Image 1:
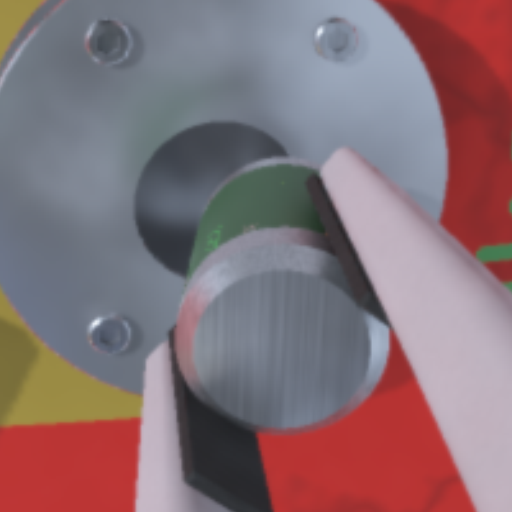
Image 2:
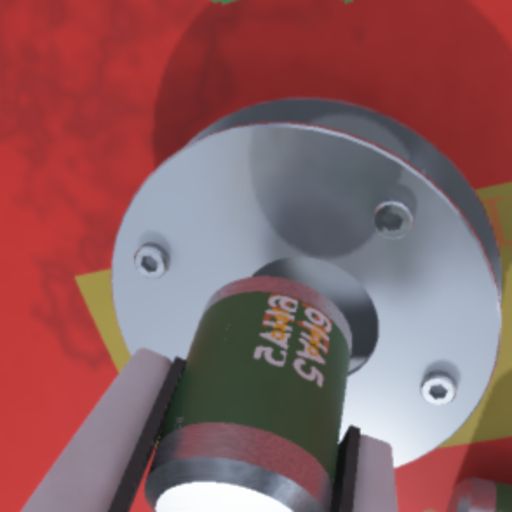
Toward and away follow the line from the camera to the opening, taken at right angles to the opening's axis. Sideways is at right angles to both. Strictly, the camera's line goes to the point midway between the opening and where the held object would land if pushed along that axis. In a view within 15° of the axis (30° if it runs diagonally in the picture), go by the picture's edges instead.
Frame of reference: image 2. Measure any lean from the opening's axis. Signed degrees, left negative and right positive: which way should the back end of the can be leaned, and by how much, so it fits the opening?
-9°
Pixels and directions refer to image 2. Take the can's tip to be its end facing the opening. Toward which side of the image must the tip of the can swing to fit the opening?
Right
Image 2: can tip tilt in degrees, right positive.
-9
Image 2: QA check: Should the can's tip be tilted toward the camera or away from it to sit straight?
The tip should be tilted 10° away from the camera.
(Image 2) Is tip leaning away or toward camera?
toward
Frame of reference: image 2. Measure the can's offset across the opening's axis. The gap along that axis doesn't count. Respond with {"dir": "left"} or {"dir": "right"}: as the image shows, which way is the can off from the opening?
{"dir": "left"}
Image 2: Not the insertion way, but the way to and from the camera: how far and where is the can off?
5 mm too close to the camera
